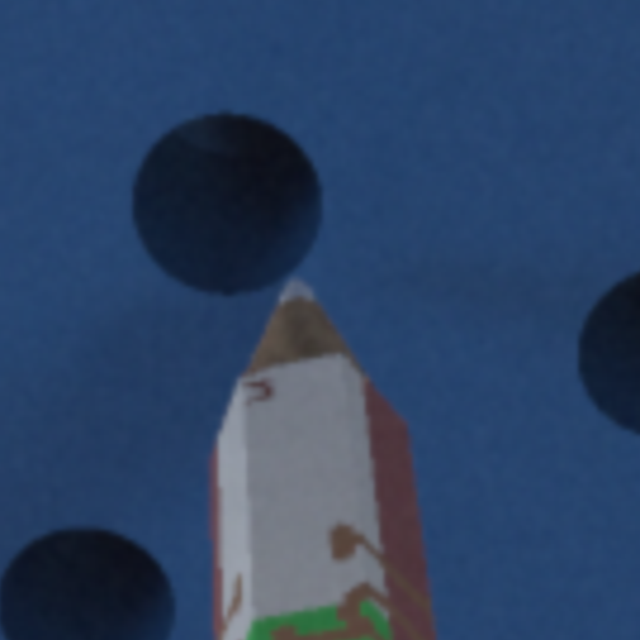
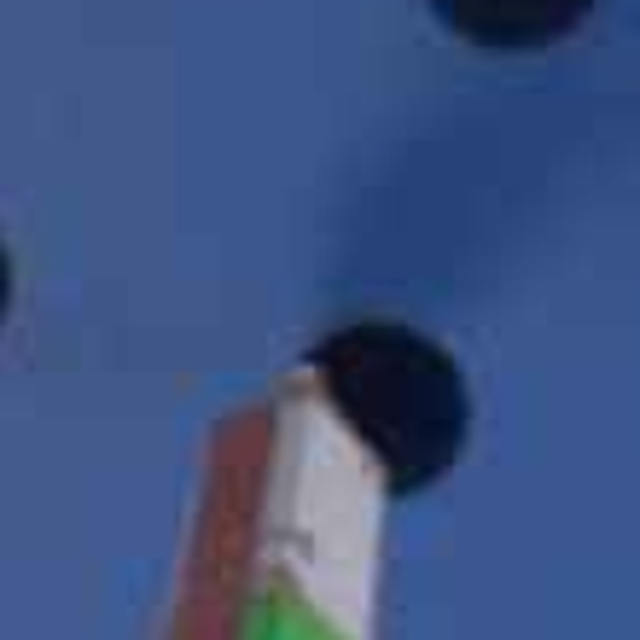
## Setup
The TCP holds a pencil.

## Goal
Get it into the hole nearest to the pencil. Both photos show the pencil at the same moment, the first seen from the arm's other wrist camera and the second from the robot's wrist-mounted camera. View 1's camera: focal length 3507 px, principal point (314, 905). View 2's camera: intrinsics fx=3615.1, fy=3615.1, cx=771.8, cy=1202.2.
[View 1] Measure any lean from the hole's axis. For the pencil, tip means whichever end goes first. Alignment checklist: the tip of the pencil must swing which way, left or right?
right
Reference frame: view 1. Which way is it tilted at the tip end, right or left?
left
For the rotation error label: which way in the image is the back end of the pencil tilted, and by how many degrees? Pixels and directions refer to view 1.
Right, 2°
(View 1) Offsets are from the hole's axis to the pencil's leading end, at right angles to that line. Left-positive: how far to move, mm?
4.1 mm
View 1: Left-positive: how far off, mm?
-4.1 mm
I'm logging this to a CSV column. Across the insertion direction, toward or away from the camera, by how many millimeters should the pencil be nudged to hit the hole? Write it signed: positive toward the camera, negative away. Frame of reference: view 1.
3.3
